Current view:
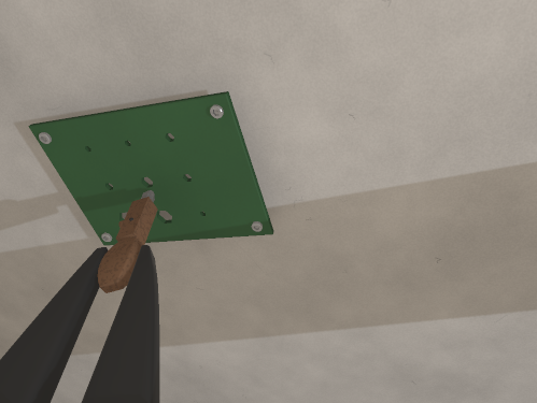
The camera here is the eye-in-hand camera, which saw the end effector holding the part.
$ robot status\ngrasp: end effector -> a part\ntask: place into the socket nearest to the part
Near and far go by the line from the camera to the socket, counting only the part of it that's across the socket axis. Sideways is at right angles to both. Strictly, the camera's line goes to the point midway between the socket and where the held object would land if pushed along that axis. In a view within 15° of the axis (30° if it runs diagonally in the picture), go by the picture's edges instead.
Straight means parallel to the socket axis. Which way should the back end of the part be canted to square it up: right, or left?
It should be canted left.
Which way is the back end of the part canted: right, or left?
It's canted right.
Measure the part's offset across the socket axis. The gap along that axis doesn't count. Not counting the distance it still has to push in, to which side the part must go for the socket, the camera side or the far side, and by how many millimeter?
To the camera side, 2.0 mm.
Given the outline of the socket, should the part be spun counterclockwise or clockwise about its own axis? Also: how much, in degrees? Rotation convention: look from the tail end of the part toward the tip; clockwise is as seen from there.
Unclear from this view: somewhere between 17.0° clockwise and 11.0° counterclockwise. I'd look again from closer, or from another side.
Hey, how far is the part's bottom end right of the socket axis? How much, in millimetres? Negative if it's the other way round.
3.7
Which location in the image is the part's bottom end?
(150,192)
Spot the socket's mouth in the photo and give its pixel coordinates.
(147,182)
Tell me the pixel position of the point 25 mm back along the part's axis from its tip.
(135,229)
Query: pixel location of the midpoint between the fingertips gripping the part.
(127,252)
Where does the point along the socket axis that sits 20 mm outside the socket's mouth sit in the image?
(123,208)
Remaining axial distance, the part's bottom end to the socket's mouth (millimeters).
1.1 mm
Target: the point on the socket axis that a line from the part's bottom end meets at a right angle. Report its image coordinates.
(145,183)
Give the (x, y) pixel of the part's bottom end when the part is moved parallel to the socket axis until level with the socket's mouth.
(151,190)
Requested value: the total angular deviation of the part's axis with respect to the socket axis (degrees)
12.5
